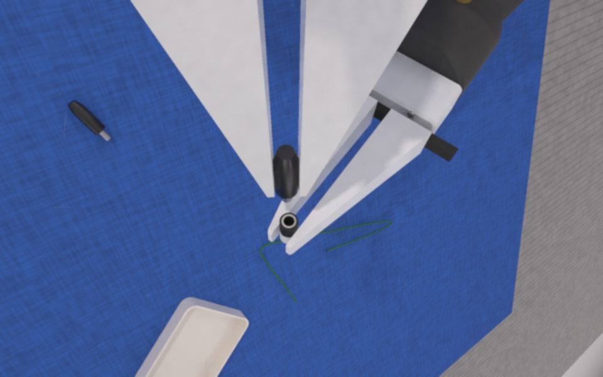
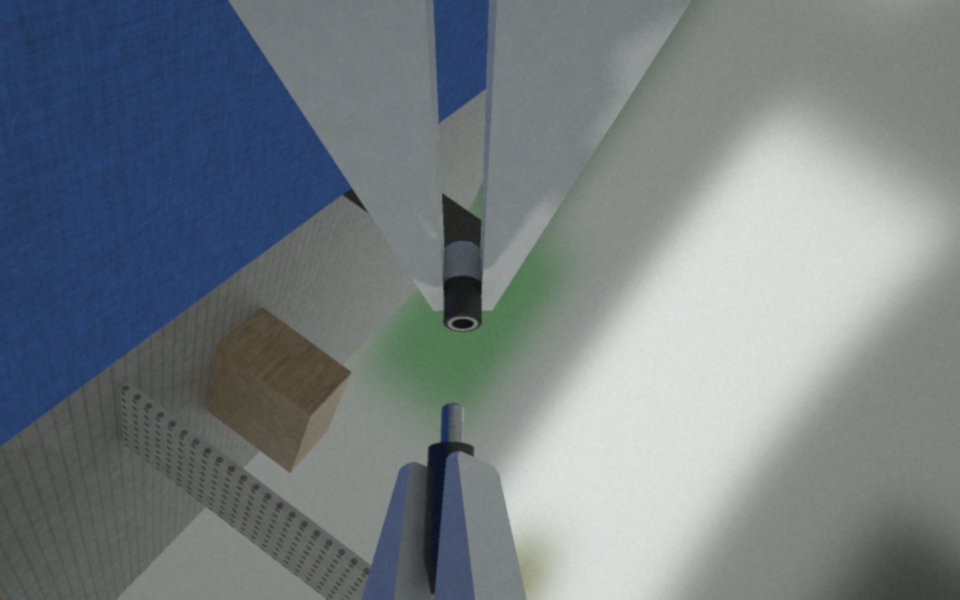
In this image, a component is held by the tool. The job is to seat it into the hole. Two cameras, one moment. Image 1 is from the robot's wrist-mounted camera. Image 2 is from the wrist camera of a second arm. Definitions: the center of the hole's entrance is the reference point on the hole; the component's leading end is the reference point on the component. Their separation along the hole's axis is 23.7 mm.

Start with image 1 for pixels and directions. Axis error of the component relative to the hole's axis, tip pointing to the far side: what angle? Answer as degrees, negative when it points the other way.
-1

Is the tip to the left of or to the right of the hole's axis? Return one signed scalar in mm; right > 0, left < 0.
-1

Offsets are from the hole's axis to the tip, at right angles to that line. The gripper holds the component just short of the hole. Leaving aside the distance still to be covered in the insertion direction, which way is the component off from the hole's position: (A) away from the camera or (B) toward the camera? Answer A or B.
A

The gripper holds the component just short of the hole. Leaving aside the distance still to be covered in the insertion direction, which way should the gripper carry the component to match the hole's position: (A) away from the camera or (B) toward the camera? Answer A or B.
B

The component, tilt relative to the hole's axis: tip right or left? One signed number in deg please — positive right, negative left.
1
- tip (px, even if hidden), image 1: (286, 198)
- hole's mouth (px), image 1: (288, 221)
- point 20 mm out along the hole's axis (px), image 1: (289, 206)
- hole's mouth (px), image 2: (462, 323)
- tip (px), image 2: (452, 405)
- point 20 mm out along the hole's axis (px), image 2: (463, 393)
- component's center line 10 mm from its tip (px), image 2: (451, 444)
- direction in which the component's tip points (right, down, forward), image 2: [0.00, -0.87, 0.50]
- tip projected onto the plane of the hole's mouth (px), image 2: (452, 321)
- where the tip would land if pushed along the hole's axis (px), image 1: (286, 216)
